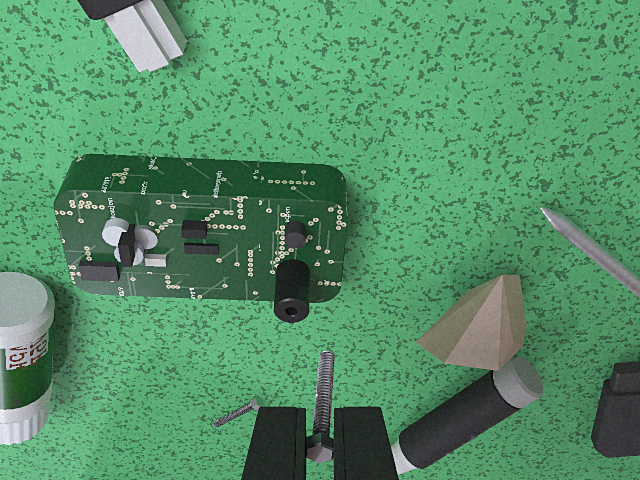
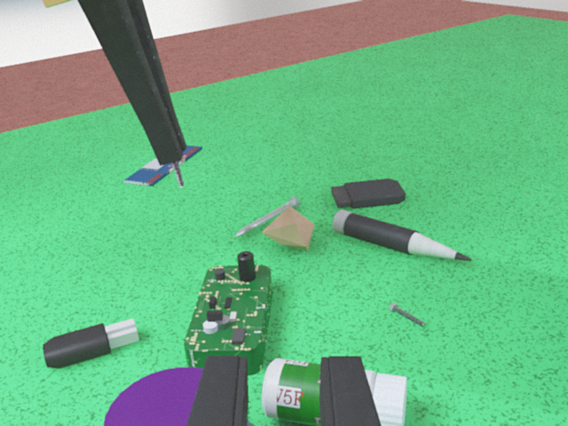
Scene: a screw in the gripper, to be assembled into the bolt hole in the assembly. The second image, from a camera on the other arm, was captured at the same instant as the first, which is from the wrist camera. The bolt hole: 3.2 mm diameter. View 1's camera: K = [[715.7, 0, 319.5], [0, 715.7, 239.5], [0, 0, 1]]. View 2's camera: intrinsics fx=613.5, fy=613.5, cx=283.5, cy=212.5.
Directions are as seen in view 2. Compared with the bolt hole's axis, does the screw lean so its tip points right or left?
Right
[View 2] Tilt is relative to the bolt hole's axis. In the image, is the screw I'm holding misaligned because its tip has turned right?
Yes
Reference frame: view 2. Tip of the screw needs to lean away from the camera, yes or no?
No
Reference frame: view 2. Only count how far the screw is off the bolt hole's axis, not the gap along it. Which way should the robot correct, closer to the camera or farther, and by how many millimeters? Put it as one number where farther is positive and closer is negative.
-13.8 mm
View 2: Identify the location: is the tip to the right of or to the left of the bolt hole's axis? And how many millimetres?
Left, 29.0 mm
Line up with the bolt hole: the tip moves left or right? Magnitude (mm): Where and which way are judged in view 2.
Right, 29.0 mm
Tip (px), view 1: [327, 355]
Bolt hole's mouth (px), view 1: [291, 311]
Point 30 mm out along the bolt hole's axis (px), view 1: [287, 409]
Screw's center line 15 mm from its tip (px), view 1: [322, 418]
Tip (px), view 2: [181, 185]
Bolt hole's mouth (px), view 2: [245, 254]
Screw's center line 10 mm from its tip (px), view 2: [177, 169]
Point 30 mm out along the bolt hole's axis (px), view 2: [239, 206]
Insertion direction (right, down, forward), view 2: [0.06, 0.89, 0.46]
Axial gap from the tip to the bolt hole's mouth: 39.7 mm
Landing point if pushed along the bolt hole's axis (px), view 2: [191, 249]
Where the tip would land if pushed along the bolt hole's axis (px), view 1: [325, 220]
